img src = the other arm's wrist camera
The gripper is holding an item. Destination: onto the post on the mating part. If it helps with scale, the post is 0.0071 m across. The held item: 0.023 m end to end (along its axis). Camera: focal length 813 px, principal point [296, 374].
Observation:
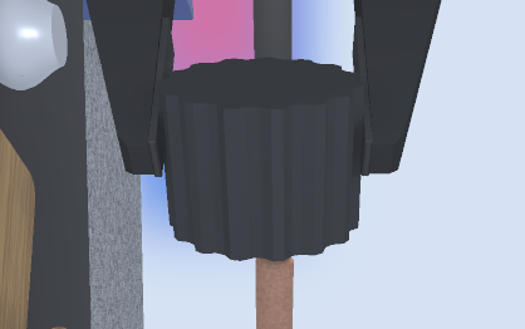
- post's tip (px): [274, 257]
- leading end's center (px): [264, 220]
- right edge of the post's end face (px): [290, 257]
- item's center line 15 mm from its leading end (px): [262, 131]
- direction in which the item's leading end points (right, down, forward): [0.00, 0.83, 0.55]
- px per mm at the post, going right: 5.4
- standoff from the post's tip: 10.9 mm
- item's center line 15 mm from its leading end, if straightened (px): [264, 131]
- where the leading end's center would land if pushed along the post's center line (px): [264, 279]

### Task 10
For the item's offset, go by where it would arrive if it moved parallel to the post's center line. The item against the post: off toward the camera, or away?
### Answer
toward the camera

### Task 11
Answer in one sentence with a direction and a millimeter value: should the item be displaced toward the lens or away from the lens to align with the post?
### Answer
It should be displaced 8.9 mm away from the lens.

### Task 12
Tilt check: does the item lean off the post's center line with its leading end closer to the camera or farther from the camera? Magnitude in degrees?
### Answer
0°

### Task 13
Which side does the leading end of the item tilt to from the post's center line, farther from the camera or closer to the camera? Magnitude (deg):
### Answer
0°
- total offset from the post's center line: 9.0 mm
